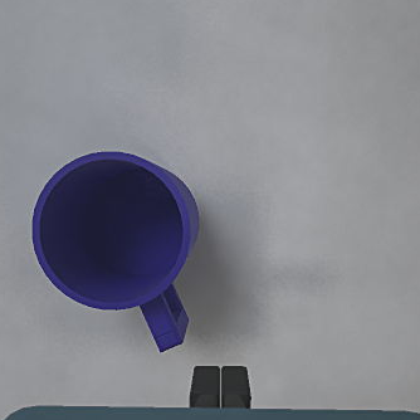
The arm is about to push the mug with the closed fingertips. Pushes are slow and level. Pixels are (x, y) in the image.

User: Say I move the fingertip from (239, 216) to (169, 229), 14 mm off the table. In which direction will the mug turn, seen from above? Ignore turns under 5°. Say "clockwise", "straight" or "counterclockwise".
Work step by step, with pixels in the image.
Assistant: In the image, it goes mostly left.
The center of mass is at (135, 235). Projected to the push's height, it's at (141, 232).
The push's line passes through the center of mass.
Pushing left, through the center of mass, slides it with almost no turn.
Answer: straight
